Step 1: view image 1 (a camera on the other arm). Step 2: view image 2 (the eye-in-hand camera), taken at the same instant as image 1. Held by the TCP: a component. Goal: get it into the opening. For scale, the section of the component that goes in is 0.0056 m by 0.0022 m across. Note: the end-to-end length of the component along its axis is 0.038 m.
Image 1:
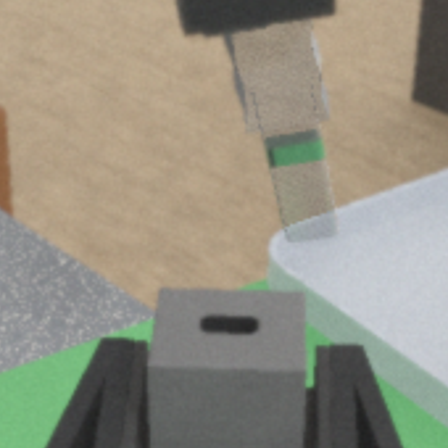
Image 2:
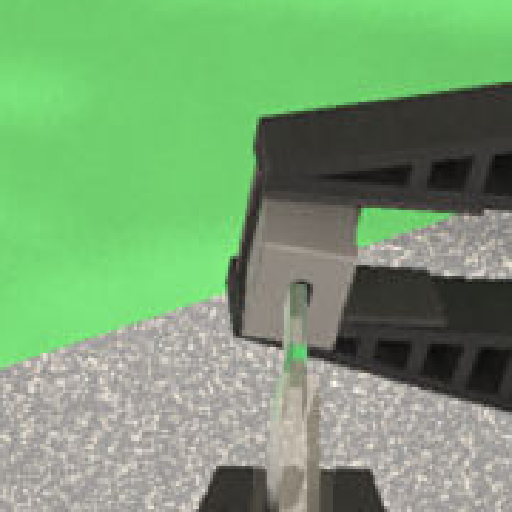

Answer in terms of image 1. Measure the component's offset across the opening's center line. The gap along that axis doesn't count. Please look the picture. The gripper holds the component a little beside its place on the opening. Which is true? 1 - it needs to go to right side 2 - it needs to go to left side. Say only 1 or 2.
2
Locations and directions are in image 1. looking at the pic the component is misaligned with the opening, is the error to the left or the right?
to the right
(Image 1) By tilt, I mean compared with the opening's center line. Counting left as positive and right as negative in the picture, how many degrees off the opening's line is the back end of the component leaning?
12°
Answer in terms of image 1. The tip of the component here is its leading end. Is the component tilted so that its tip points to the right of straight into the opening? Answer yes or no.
yes
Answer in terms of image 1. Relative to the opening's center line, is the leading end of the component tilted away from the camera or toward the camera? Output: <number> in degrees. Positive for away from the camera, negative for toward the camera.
3
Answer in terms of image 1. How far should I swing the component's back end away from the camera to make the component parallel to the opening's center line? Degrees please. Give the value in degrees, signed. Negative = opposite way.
3
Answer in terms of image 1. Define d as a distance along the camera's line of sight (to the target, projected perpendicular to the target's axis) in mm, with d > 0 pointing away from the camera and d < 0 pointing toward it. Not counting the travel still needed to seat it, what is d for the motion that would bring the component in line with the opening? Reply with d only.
-1.9
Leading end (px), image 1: (312, 233)
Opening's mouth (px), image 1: (229, 324)
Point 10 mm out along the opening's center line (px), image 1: (229, 248)
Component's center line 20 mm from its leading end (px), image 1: (277, 67)
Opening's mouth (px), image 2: (298, 299)
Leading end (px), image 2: (295, 297)
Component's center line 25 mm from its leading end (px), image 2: (293, 469)
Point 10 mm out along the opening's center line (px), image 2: (297, 346)
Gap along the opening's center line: 10.8 mm
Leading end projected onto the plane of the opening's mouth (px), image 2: (297, 247)
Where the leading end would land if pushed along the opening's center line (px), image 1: (308, 315)
